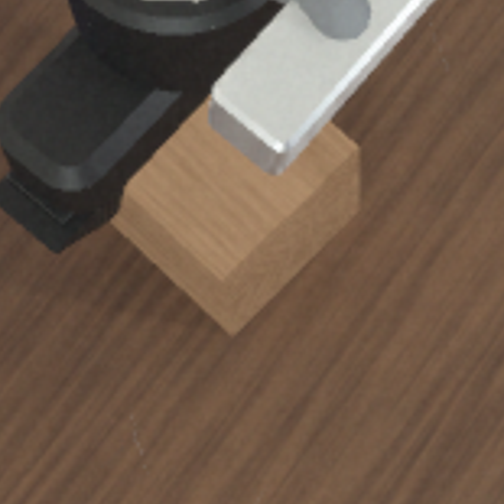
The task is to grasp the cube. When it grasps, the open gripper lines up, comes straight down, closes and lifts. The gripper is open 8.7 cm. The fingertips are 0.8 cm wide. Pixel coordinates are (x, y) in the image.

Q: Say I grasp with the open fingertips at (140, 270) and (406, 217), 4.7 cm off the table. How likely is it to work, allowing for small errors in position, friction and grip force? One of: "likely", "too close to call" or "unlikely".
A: unlikely
